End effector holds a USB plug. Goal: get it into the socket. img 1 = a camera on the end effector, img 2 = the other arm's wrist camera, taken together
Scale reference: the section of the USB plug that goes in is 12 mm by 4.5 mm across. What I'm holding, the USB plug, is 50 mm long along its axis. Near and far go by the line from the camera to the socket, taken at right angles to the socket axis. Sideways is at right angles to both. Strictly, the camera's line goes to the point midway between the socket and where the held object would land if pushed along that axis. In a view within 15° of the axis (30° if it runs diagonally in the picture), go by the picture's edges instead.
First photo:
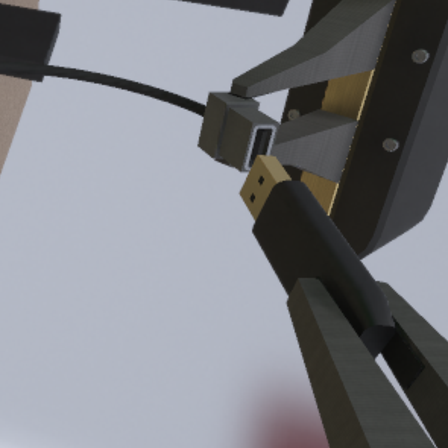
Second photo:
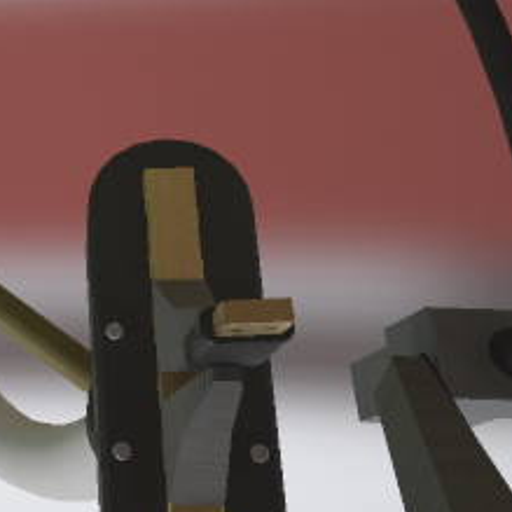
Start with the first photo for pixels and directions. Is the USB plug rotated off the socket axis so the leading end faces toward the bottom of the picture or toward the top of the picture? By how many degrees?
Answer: up, 14°
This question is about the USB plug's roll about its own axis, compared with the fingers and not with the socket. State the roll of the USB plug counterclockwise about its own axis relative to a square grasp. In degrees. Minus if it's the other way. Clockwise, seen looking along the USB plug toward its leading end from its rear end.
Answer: -3
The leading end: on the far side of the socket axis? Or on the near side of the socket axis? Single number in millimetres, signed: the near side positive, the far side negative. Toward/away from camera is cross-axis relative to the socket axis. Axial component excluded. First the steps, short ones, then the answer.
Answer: The first photo: leading end at (256, 175), socket at (260, 148)
The second photo: leading end at (257, 311), socket at (410, 395)
Let g be the gap along the axis, d the offset away from the first photo's camera, and s the offset downward in the first photo
s ≈ 6.0 mm
In the first photo it looks 3.4 mm out along the axis: 0.63 g + 0.78 d - 0.02 s = 3.4
In the second photo it looks -21.8 mm across the axis (down is positive): 0.98 d - 0.19 s = -21.8
Solving: g = 31.7 mm, d = -21.1 mm
Final answer: +21.1
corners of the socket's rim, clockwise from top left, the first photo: (257, 128), (273, 128), (262, 167), (247, 167)
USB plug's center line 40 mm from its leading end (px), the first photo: (339, 305)
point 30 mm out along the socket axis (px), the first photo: (327, 195)
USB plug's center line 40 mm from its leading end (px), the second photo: (226, 346)
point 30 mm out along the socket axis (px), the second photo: (316, 432)
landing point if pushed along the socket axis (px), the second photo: (339, 252)
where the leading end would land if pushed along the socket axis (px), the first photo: (195, 127)
